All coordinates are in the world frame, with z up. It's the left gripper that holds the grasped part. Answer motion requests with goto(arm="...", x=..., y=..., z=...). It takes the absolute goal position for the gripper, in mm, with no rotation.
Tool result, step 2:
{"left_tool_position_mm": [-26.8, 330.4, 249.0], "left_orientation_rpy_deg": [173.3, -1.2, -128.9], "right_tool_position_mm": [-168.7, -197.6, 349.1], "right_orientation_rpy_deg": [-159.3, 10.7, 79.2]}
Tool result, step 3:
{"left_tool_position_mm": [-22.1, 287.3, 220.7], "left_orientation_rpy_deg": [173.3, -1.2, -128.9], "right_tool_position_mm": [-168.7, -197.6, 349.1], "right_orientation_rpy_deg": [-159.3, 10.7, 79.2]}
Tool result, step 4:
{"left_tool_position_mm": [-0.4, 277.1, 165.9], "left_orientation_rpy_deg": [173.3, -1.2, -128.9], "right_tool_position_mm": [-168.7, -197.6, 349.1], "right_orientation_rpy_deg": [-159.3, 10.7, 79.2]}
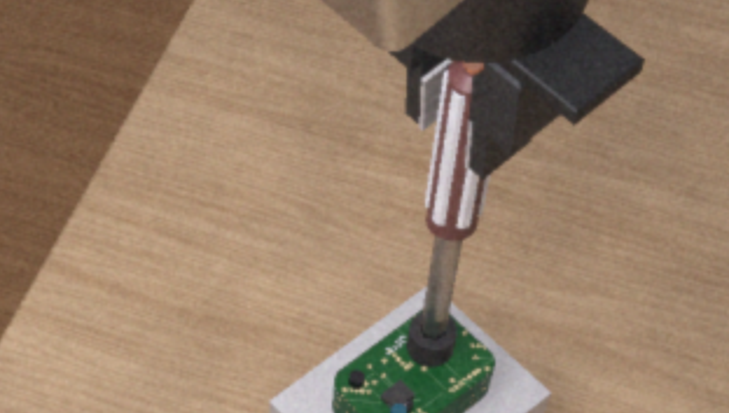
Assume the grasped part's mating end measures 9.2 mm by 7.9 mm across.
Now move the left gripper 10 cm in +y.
goto(arm="left", x=-0.4, y=377.1, z=165.9)
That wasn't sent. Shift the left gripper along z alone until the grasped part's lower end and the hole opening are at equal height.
goto(arm="left", x=-0.4, y=277.1, z=164.6)
